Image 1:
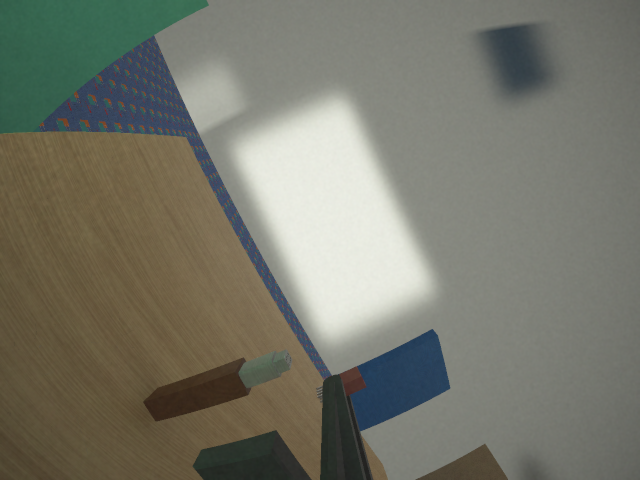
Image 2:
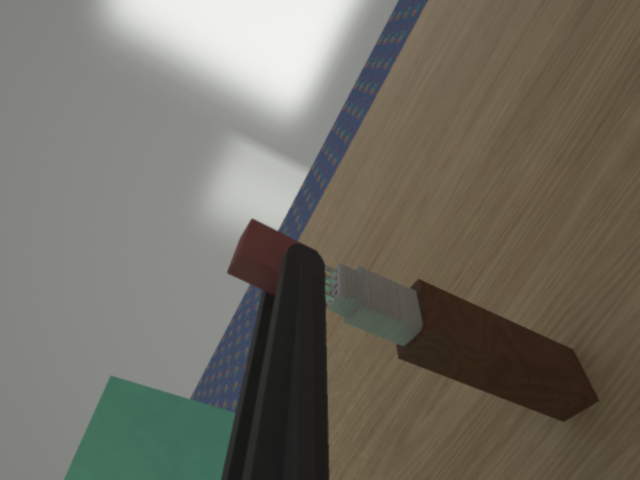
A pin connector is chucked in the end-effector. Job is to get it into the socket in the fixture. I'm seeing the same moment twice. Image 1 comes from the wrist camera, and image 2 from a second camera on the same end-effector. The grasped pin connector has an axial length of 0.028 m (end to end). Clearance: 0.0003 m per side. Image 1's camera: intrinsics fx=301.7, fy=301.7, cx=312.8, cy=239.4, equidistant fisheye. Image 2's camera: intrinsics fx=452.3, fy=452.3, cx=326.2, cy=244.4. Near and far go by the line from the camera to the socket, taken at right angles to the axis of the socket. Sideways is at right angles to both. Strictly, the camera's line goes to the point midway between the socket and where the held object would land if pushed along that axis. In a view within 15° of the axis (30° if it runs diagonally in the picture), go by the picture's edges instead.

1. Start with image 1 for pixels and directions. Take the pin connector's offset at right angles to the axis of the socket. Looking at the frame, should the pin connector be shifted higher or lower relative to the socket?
Higher
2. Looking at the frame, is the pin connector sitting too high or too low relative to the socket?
Too low
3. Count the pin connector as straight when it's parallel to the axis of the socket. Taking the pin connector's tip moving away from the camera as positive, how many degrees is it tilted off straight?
-4°
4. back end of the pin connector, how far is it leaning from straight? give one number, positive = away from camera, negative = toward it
+4°
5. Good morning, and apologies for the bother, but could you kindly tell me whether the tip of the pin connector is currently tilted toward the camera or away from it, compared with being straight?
Toward
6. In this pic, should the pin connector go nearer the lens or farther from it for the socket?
Farther
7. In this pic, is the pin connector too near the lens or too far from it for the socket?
Too near
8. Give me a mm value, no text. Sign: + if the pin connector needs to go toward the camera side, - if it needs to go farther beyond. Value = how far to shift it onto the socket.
-15.5
